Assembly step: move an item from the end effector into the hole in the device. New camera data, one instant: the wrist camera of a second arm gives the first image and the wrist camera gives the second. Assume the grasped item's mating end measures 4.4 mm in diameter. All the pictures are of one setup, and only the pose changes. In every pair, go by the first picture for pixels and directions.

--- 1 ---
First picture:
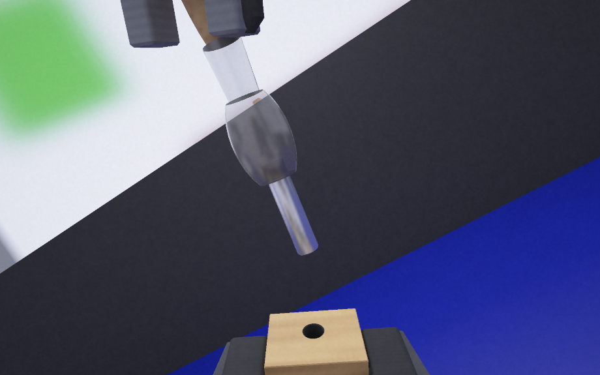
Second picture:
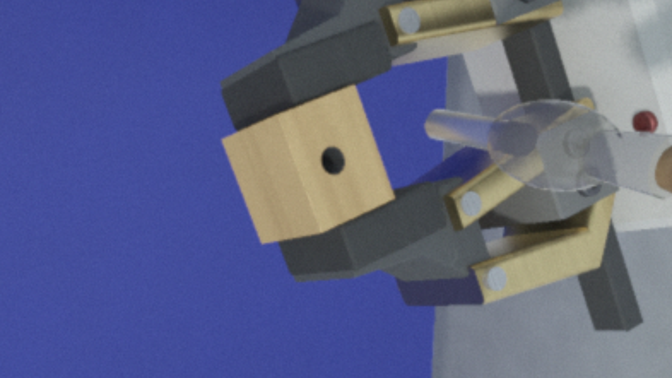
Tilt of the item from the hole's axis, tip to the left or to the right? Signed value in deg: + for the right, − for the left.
17
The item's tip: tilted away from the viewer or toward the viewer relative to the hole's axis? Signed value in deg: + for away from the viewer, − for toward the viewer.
-7
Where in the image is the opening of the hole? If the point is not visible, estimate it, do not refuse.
(313, 330)
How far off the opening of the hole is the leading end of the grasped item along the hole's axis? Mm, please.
22.8 mm

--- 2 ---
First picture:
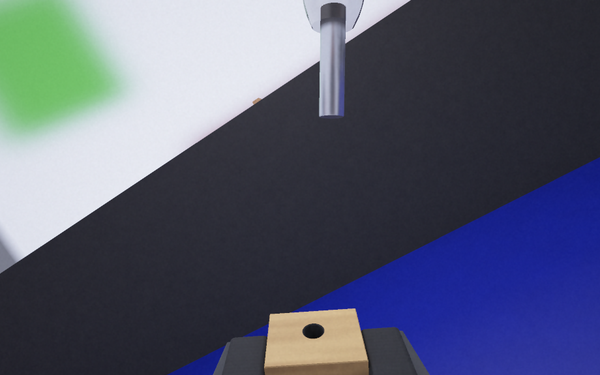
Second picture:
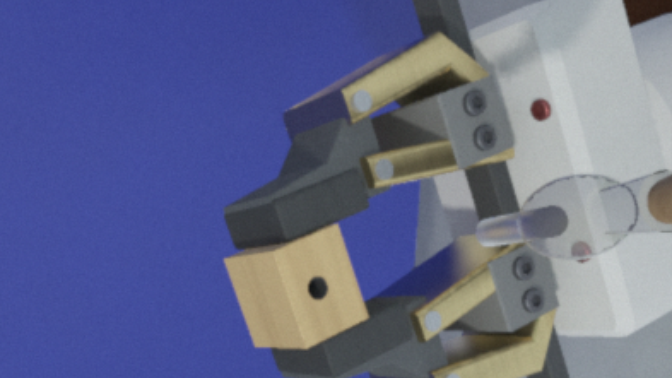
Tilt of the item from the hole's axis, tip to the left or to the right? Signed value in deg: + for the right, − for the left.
-4
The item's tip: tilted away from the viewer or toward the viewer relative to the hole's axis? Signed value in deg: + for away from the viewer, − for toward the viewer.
-15
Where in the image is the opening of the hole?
(313, 330)
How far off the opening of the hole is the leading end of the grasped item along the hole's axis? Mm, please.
47.8 mm

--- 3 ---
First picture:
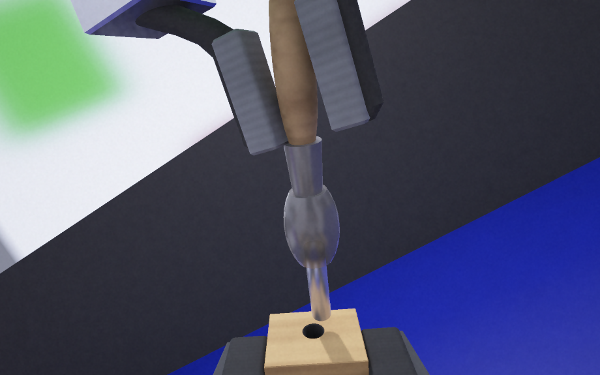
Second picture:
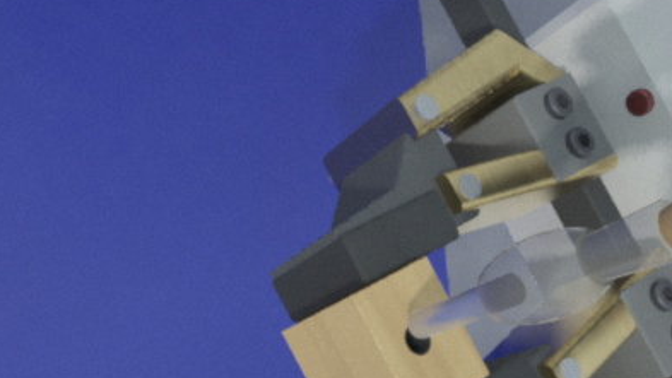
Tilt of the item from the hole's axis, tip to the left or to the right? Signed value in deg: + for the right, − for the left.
2
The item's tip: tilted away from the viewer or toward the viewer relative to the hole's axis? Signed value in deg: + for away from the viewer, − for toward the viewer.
5
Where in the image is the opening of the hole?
(313, 330)
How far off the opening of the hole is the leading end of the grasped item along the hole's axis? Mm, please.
3.2 mm
